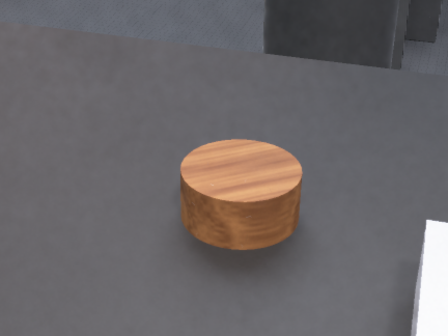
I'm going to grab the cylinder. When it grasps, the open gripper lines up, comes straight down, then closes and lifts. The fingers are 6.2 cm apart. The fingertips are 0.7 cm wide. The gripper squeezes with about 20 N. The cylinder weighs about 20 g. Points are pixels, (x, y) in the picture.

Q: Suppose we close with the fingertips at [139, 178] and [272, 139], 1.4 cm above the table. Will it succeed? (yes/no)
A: no
